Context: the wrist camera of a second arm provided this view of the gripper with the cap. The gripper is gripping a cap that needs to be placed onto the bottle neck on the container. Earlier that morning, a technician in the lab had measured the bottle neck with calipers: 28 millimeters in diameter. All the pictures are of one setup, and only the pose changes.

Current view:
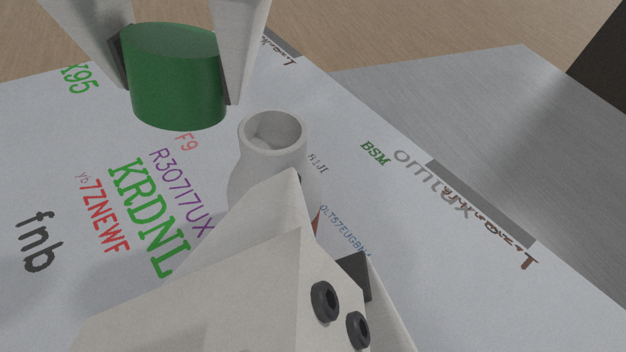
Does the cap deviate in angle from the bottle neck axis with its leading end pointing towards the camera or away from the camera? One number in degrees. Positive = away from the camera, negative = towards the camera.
-9

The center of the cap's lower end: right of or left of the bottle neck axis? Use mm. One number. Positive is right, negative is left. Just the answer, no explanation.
-32.4

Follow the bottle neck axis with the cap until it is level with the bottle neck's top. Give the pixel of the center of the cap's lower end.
[186, 123]

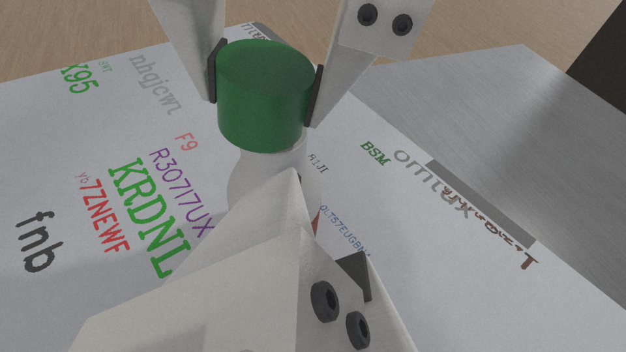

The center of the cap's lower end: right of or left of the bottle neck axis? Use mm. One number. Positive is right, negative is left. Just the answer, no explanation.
-4.6

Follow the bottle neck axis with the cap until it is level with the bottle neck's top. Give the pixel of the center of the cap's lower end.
[261, 129]

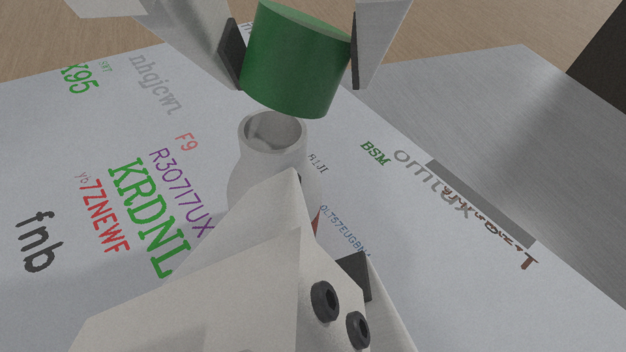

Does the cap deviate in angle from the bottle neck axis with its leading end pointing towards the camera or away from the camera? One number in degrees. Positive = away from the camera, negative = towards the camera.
-16

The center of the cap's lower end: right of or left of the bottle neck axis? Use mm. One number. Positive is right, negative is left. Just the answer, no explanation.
4.3

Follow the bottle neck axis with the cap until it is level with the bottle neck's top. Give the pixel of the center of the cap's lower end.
[284, 133]

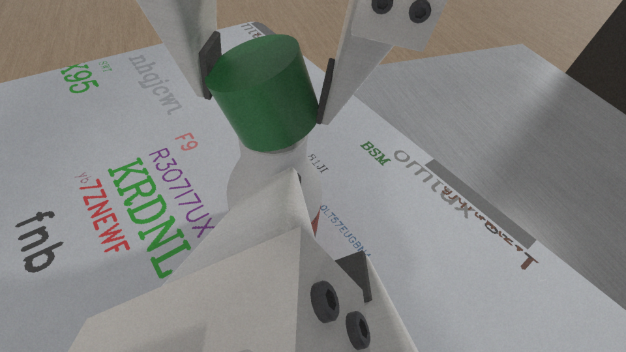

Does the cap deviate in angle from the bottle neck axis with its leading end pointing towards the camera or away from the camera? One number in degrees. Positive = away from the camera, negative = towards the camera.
-4

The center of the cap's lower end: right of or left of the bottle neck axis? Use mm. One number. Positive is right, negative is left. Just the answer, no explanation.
2.4

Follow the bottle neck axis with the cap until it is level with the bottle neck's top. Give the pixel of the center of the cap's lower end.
[279, 134]

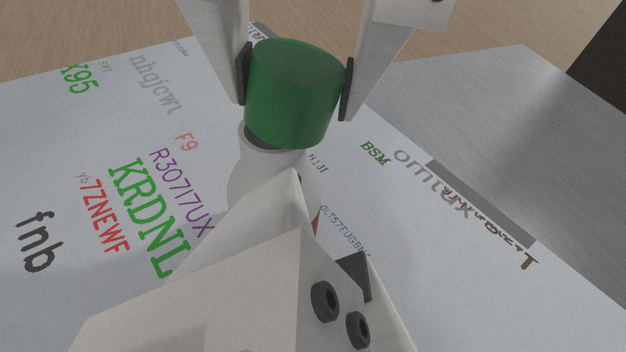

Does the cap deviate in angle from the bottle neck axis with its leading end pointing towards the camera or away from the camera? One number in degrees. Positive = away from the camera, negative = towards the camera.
-5

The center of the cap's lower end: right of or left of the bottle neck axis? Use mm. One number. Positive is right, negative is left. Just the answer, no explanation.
4.9

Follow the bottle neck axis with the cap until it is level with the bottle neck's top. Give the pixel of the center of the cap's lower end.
[285, 130]

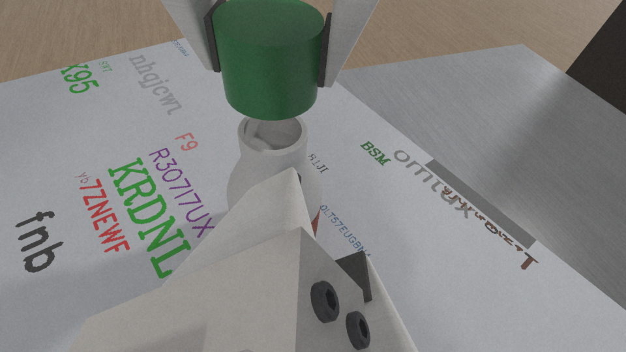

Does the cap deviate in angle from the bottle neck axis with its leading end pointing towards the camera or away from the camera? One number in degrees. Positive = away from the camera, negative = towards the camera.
0

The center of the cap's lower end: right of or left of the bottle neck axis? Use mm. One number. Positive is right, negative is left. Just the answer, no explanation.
0.0

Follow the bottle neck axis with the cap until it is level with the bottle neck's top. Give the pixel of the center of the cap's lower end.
[273, 129]

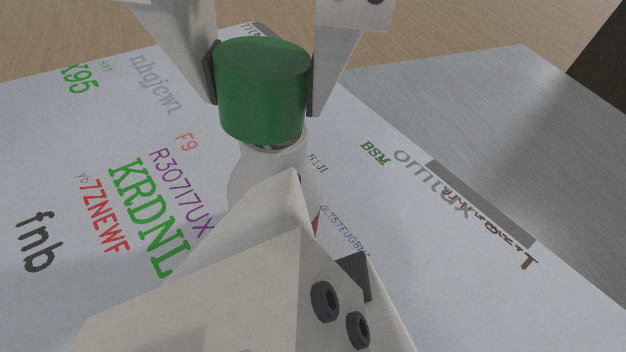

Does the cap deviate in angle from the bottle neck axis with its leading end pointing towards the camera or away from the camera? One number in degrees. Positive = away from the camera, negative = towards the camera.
-6

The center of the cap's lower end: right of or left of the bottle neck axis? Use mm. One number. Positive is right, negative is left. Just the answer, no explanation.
-3.8

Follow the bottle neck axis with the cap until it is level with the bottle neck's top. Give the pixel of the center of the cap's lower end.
[263, 127]

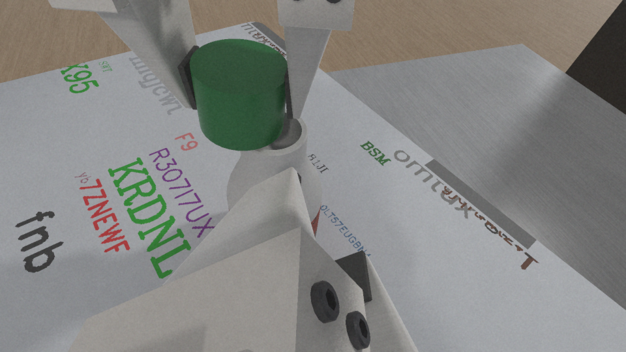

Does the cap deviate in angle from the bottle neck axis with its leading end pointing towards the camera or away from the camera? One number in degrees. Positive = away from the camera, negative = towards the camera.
2

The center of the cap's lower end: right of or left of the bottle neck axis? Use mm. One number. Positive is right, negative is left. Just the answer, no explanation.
-11.7

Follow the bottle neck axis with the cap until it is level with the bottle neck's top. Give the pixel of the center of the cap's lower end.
[243, 124]
